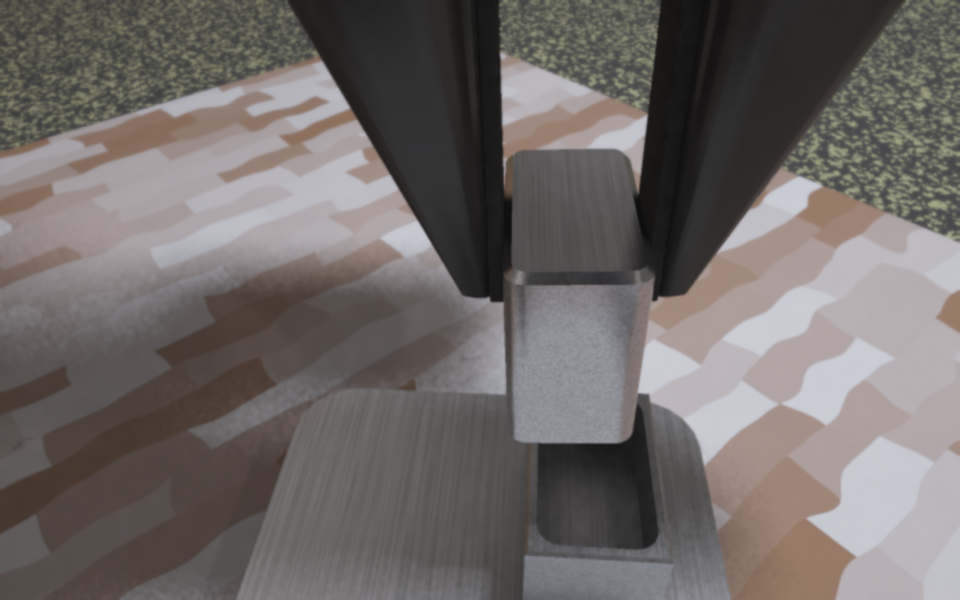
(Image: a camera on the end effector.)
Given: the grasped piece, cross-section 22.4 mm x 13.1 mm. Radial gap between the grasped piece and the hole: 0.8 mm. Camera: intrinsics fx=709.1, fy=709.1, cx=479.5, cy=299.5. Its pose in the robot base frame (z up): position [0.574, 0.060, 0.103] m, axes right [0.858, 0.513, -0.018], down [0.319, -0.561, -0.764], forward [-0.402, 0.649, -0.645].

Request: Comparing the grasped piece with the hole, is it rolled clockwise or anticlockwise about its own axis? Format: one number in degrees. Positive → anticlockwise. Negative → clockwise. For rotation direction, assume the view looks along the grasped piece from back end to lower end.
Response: 1.8
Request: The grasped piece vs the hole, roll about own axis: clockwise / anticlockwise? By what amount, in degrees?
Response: Anticlockwise, 1.8 deg
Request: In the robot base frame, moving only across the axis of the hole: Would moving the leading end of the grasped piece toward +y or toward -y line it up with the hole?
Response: +y
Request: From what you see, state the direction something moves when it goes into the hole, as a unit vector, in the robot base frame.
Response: [0.00, 0.00, -1.00]
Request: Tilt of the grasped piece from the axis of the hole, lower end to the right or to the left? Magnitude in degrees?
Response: Right, 1.4 deg
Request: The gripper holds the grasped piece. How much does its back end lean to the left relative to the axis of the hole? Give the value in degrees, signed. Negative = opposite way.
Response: 1.4
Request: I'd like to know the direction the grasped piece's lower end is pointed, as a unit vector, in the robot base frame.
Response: [0.02, 0.02, -1.00]
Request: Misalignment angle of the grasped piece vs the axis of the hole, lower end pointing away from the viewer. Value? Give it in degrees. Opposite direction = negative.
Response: 0.8
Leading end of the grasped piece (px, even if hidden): (565, 369)
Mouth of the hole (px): (593, 464)
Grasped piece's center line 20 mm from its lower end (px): (571, 226)
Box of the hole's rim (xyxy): [536, 393, 661, 551]
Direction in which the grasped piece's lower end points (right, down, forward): [0.05, 0.76, 0.65]
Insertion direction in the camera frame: [0.02, 0.76, 0.65]
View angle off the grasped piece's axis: 43.7 deg
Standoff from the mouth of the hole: 17.6 mm
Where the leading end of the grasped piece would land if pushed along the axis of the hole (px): (557, 462)
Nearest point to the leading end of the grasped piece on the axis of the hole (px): (606, 370)
